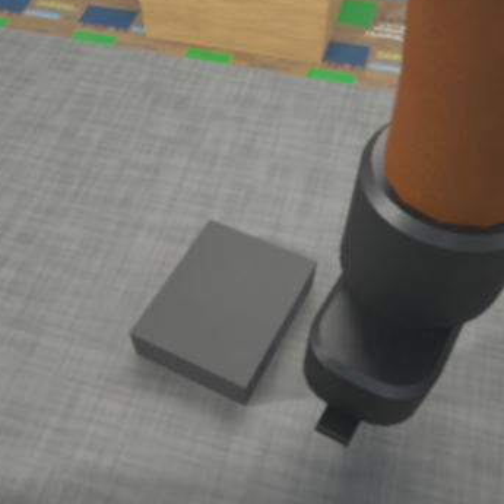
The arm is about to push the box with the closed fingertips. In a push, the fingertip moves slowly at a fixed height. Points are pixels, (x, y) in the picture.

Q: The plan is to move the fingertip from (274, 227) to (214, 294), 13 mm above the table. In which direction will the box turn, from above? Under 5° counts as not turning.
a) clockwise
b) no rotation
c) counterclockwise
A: c
